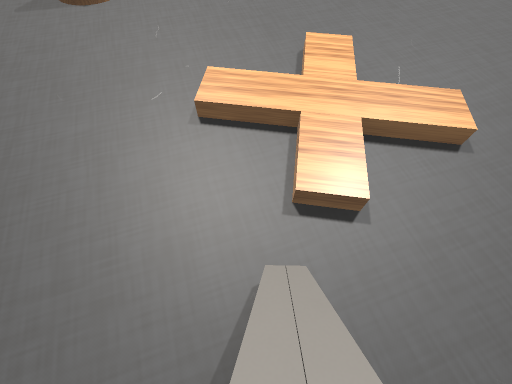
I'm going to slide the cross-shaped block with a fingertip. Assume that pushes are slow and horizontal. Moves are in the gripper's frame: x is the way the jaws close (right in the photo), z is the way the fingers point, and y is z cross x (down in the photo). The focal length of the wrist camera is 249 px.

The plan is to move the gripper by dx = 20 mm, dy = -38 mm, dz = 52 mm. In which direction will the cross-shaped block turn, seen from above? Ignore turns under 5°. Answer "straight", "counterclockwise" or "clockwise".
straight
